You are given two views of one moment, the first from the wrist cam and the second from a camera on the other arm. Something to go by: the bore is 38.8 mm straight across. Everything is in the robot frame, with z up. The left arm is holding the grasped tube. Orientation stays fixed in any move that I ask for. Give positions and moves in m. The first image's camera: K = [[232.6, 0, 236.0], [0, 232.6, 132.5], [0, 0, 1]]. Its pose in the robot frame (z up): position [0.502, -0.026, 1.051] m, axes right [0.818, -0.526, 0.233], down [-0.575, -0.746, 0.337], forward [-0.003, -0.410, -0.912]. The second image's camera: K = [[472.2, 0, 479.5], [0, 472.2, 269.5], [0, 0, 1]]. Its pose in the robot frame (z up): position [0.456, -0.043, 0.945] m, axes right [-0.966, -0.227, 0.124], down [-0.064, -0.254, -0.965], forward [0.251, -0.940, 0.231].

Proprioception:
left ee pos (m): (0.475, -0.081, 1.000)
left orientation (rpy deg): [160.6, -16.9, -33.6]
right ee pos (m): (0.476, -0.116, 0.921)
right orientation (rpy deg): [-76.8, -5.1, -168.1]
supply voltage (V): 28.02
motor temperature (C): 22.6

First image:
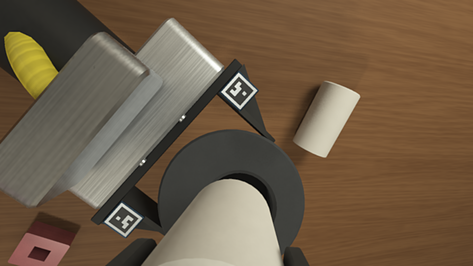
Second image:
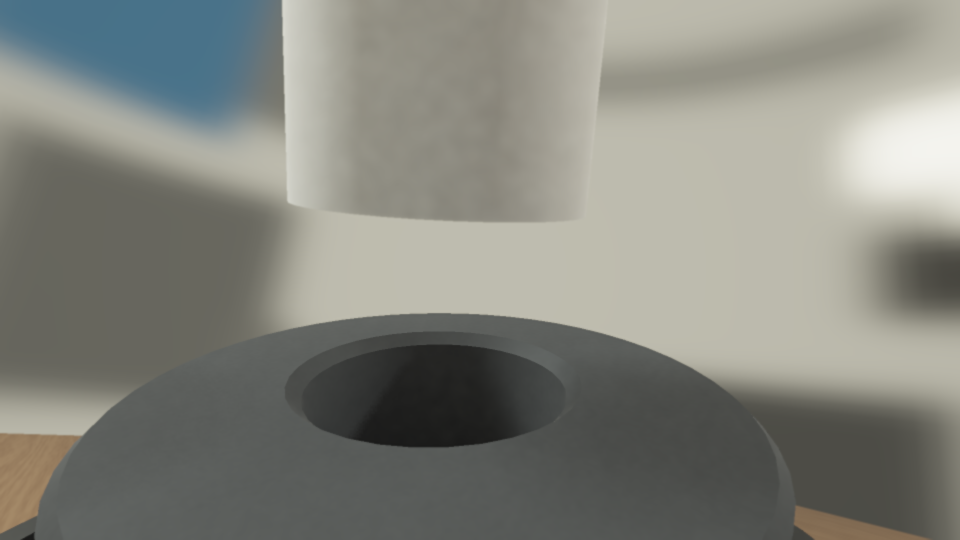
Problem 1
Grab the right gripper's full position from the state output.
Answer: (0.476, -0.116, 0.921)
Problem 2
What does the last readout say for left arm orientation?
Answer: [160.6, -16.9, -33.6]
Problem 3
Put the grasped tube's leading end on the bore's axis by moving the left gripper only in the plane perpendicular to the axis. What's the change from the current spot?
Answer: (0.002, -0.005, 0.002)
